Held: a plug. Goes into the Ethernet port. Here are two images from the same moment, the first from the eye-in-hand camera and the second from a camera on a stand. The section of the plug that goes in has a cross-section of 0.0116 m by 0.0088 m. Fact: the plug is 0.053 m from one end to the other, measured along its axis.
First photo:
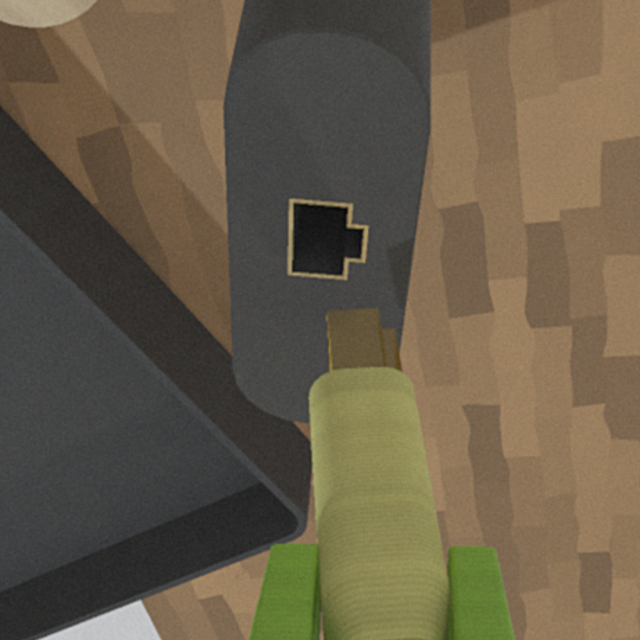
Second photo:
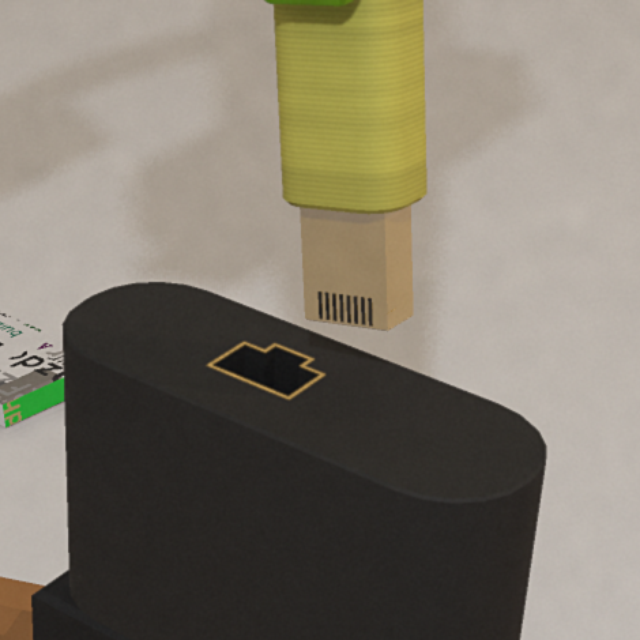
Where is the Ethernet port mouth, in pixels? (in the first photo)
(319, 240)
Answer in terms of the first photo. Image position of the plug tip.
(353, 344)
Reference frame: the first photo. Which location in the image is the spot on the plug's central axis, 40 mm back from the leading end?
(380, 575)
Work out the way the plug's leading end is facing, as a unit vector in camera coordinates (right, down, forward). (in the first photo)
[-0.10, -0.63, 0.77]
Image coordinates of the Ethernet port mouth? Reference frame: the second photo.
(266, 370)
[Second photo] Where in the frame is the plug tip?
(359, 318)
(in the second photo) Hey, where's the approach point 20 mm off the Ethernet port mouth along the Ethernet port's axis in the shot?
(272, 226)
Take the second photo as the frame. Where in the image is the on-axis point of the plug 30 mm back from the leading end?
(350, 74)
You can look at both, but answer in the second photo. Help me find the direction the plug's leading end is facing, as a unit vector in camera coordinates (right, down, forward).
[0.05, 0.94, 0.35]
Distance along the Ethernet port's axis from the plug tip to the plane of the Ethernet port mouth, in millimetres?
8.7 mm
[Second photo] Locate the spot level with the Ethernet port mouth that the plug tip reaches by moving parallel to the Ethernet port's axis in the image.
(354, 379)
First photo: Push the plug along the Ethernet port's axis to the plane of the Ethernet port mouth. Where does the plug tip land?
(356, 298)
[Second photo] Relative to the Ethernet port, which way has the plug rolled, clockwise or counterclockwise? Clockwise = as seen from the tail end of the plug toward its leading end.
Counterclockwise
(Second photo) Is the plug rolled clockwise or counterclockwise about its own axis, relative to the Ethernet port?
Counterclockwise
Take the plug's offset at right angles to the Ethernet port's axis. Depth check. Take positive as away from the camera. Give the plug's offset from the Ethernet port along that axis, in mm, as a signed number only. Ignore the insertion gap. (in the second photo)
-0.9
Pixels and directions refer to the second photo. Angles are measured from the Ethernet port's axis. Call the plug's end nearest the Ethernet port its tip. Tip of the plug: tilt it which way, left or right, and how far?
6° to the left
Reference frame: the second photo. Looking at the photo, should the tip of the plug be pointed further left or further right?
It should be pointed further left.
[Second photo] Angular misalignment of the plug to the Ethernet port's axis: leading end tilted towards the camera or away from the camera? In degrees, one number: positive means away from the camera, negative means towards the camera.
-11
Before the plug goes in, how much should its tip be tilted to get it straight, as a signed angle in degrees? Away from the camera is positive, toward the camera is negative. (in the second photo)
+11°
